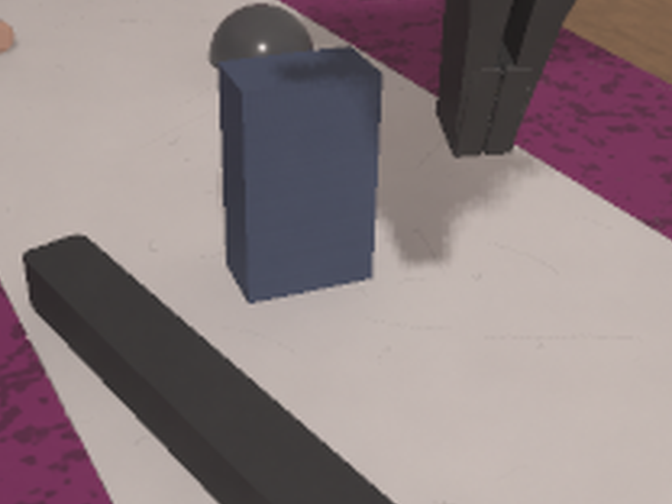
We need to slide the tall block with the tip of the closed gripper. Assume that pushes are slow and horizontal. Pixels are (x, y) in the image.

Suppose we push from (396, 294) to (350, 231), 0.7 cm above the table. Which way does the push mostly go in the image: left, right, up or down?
up

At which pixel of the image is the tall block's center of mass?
(299, 175)

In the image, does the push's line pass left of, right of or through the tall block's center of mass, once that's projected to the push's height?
Right of it

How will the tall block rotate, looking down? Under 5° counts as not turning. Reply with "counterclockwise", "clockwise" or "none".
counterclockwise
